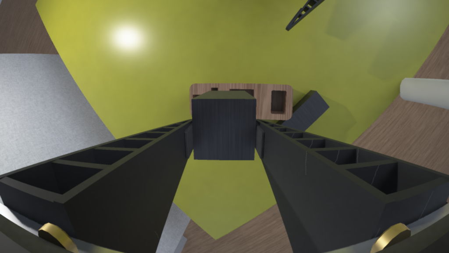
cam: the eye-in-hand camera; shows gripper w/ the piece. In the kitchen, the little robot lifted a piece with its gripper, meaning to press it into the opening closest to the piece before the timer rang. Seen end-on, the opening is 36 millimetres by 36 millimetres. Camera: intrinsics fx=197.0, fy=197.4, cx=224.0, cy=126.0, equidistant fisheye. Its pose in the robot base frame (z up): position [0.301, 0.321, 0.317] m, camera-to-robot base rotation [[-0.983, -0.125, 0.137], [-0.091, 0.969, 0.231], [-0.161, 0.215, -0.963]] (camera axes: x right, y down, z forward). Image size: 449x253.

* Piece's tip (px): (227, 108)
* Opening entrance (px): (241, 101)
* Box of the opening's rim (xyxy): [229, 88, 253, 113]
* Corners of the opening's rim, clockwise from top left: (229, 88), (253, 89), (253, 113), (229, 113)
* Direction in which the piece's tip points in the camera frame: [0.03, -0.23, 0.97]
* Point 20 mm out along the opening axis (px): (240, 102)
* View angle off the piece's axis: 8.0°
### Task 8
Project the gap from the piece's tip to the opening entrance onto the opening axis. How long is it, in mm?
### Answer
Can't tell exactly from nearly end-on: probably 87 to 117 mm. A side view would settle it.
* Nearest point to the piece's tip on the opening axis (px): (234, 109)
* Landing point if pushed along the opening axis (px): (236, 100)
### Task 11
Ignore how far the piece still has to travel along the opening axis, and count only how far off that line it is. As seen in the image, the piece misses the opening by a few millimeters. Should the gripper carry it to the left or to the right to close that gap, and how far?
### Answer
To the right, 8 mm
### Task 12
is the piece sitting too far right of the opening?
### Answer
no
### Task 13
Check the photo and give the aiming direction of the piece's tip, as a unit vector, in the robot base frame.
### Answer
[0.13, 0.00, -0.99]
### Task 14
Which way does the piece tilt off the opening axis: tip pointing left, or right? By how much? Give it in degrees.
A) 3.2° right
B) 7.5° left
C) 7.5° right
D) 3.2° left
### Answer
B
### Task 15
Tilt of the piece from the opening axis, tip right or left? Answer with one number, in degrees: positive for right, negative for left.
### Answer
-7.5
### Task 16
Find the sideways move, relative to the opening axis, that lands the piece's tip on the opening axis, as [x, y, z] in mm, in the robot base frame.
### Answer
[-7.8, 0.4, 0.0]
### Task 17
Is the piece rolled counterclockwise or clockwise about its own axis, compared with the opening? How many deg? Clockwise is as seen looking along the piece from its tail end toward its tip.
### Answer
0.0°
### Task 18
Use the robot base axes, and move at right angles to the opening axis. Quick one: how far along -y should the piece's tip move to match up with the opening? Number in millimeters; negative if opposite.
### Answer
0
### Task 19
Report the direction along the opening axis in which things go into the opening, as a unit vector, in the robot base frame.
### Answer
[0.00, 0.00, -1.00]
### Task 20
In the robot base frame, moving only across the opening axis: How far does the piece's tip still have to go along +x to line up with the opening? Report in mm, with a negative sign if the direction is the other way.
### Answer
-8
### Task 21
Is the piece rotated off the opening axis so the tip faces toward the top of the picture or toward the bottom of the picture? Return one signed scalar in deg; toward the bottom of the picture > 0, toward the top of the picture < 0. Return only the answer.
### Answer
-0.6
